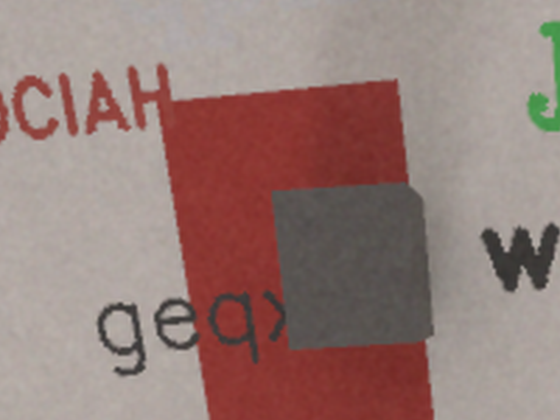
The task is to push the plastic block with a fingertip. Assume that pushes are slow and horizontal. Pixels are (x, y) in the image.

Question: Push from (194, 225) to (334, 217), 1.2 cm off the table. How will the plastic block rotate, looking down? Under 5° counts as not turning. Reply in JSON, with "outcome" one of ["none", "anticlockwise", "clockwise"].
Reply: {"outcome": "clockwise"}
